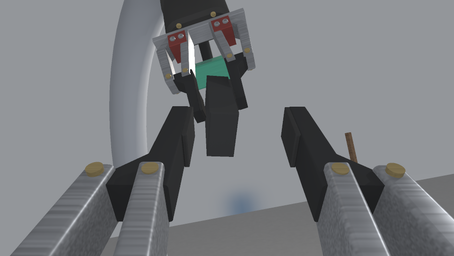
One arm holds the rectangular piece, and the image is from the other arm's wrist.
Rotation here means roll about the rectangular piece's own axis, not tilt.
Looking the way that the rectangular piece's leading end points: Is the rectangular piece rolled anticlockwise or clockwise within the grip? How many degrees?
22 deg anticlockwise
